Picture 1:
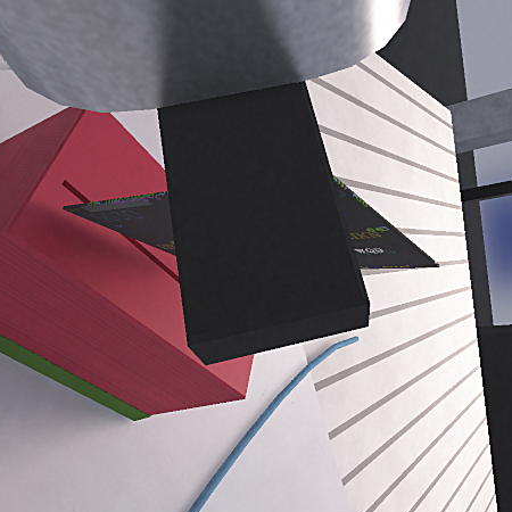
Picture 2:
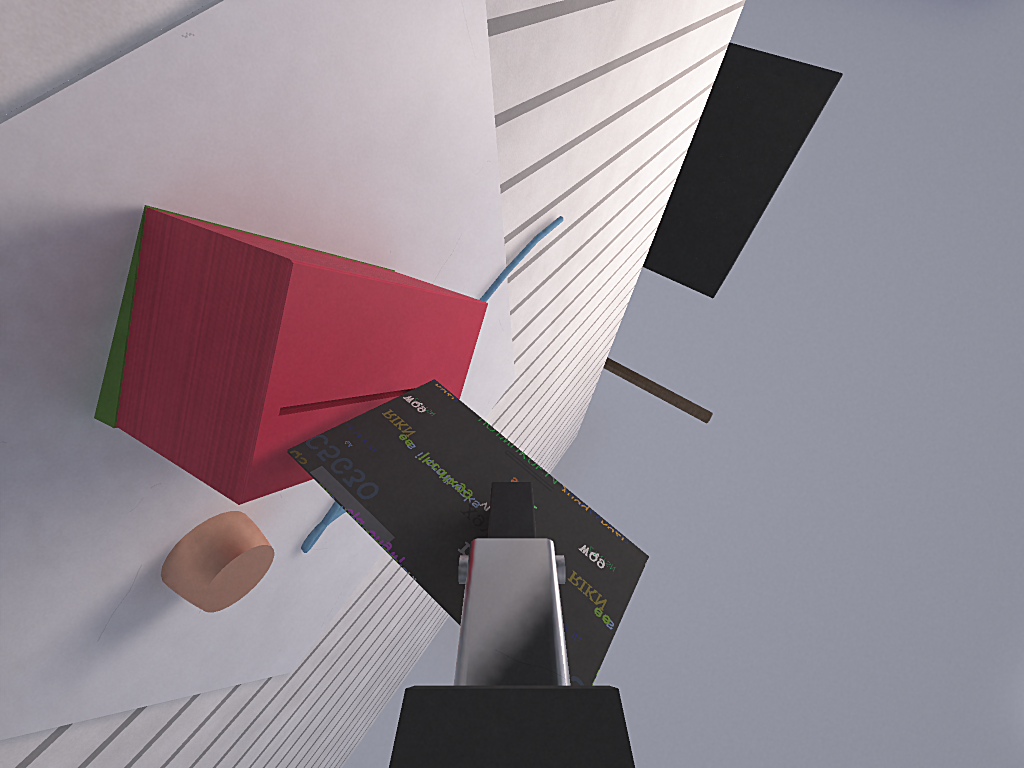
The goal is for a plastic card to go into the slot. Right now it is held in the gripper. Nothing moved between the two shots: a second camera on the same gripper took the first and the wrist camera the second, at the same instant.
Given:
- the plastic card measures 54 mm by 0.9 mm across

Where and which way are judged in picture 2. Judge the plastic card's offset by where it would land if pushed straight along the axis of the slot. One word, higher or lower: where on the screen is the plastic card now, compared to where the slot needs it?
lower

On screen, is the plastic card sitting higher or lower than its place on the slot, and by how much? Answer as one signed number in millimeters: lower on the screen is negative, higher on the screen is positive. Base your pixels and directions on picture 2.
-1.1 mm

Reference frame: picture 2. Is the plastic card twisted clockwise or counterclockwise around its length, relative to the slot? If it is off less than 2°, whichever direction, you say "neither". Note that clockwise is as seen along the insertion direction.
counterclockwise

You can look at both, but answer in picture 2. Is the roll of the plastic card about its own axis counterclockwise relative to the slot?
yes

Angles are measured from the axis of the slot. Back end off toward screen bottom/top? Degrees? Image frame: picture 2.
Toward screen bottom, 15°

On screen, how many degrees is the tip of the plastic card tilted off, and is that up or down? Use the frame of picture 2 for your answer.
15°, up

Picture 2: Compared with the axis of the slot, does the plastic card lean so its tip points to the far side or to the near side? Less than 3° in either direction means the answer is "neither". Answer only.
near side

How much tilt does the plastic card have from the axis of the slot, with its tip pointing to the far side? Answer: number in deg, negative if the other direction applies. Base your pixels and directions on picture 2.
-6
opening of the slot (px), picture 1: x=137, y=244
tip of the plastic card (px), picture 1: x=147, y=243
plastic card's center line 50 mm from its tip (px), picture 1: x=270, y=235
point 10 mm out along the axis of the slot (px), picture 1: x=161, y=236
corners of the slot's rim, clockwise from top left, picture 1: x=65, y=180, x=195, y=290, x=193, y=295, x=62, y=185
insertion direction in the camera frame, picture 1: [-0.90, 0.21, 0.39]
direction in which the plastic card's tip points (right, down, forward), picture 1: [-0.85, -0.02, 0.53]
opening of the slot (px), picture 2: x=359, y=399
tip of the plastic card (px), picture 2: x=372, y=409
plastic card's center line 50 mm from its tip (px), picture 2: x=503, y=526
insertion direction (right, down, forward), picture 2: [-0.88, -0.35, 0.32]
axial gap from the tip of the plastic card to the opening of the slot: 5.0 mm
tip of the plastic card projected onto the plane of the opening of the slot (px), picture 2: x=359, y=403
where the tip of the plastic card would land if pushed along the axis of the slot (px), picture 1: x=136, y=247

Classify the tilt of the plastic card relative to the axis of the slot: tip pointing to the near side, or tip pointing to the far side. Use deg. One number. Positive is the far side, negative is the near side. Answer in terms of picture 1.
13
